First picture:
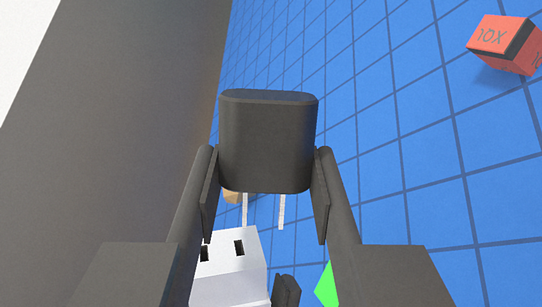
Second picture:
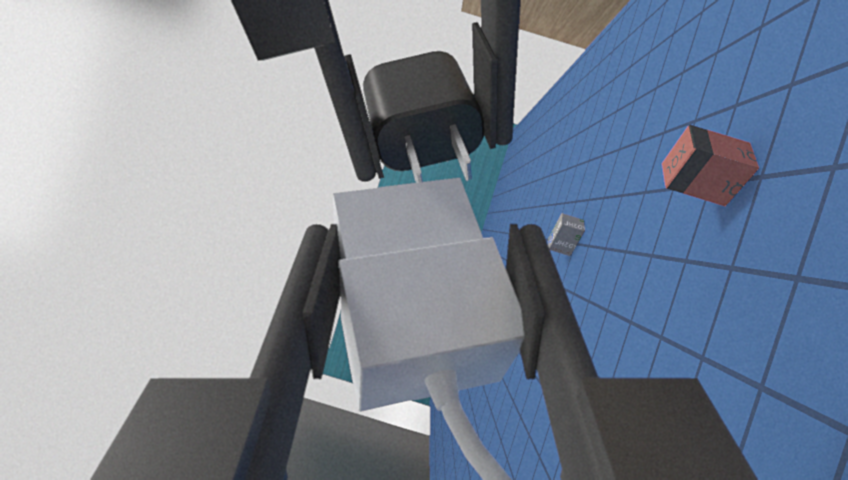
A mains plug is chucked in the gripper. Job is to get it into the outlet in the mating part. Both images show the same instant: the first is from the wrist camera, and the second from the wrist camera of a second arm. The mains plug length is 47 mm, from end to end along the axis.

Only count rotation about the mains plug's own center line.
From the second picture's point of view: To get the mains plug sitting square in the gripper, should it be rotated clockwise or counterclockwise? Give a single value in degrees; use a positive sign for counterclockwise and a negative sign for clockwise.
0.2
